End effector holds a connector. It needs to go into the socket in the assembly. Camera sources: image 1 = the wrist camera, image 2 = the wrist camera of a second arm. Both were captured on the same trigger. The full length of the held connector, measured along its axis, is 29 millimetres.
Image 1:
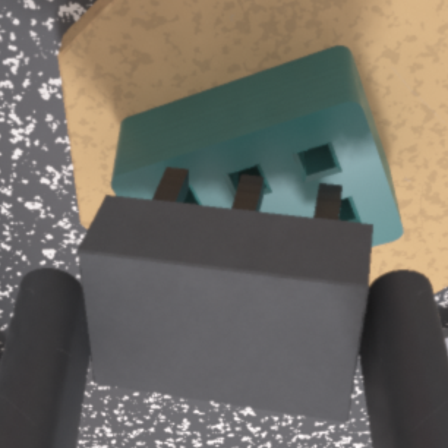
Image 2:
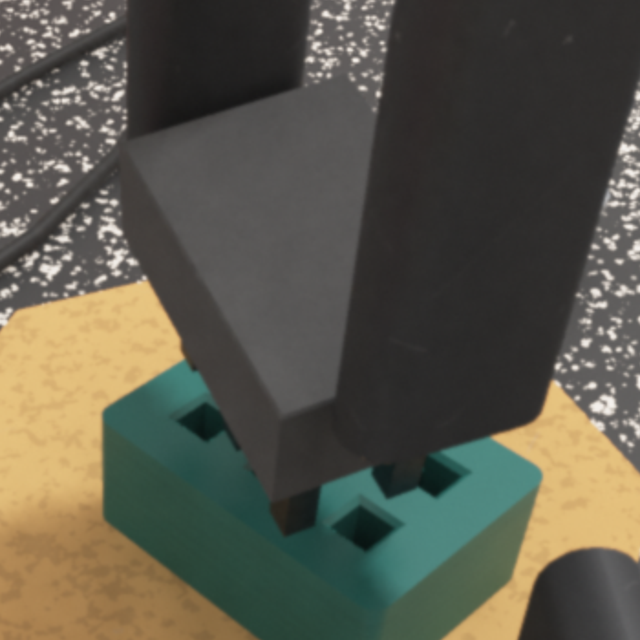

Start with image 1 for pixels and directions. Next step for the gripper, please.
Tilt the connector's tail end 10° right and 7° to the far side, pivoting on its leading end. Twist it 21° counterclockwise, as seen from its tail end. Move the connector 1 mm right and 5 mm to the far side. Then guide it straight in.
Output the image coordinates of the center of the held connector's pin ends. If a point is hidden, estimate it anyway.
x=251, y=216
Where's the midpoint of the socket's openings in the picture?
x=259, y=209
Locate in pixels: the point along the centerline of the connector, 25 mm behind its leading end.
x=223, y=320
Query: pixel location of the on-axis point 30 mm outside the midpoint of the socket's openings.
x=265, y=346
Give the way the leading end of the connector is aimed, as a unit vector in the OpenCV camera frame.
[0.21, -0.60, 0.77]
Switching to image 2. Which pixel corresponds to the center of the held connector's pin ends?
x=293, y=416
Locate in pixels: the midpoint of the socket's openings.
x=316, y=443
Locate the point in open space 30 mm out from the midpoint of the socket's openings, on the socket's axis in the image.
x=347, y=223
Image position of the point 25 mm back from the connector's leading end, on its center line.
x=313, y=259
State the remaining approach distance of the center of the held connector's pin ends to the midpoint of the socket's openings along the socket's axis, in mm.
7 mm
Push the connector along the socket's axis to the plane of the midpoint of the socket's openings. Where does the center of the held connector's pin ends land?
x=288, y=462
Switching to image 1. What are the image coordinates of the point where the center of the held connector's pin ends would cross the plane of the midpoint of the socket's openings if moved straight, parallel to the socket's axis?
x=250, y=189
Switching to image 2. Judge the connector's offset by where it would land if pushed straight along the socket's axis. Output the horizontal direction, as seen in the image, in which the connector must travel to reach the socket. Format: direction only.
right
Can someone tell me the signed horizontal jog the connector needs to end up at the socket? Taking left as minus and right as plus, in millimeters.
+3 mm
